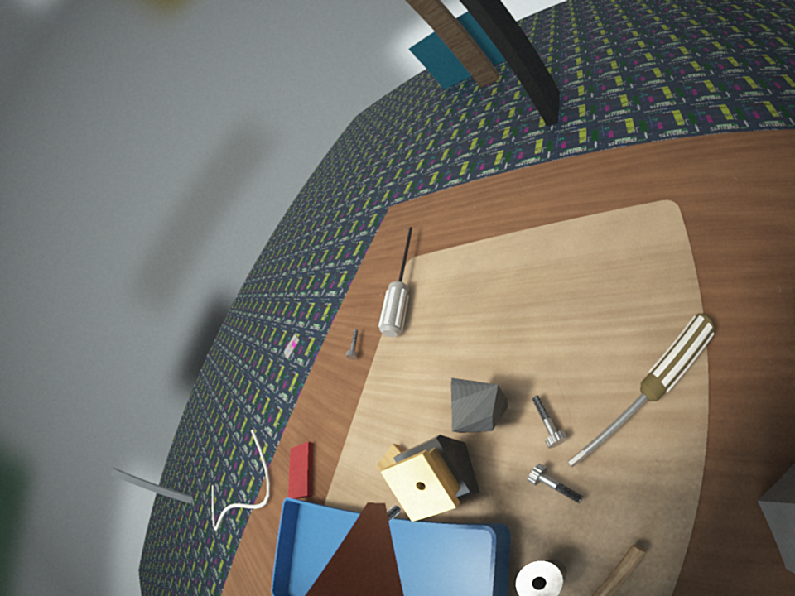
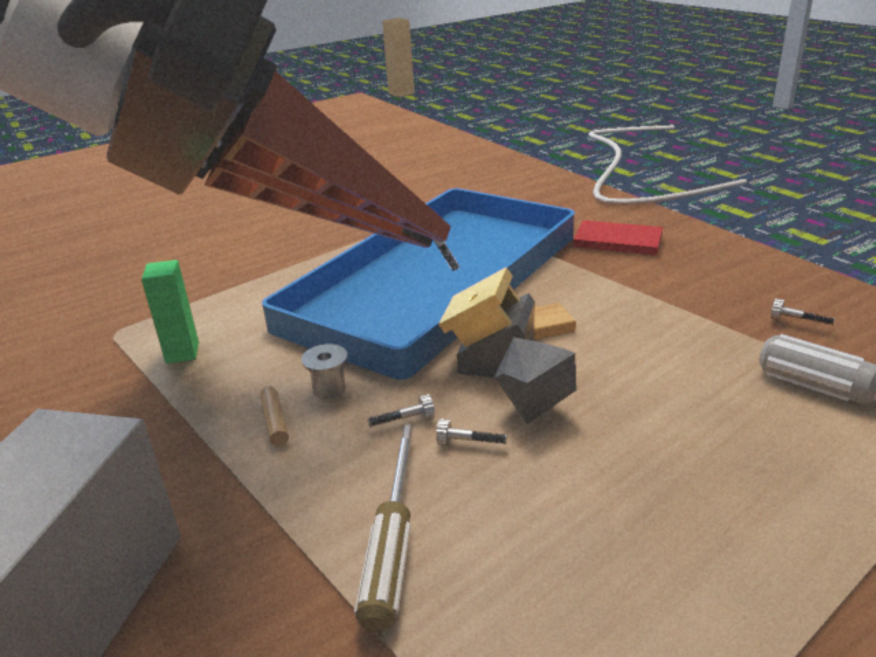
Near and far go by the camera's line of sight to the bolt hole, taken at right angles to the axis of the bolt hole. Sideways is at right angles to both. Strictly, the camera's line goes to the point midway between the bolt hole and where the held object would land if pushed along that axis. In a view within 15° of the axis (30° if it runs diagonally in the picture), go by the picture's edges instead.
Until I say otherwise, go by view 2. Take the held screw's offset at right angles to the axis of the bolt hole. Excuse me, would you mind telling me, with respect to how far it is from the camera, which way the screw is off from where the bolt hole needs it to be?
Too far from the camera
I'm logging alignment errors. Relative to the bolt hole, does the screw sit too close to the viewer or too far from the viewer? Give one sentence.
It sits too far from the viewer.
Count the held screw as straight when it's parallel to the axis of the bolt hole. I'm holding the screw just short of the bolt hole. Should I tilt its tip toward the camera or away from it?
Toward the camera.
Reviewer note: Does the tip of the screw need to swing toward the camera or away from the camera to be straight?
The tip needs to swing 8° toward the camera.
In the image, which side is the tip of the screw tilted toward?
Left
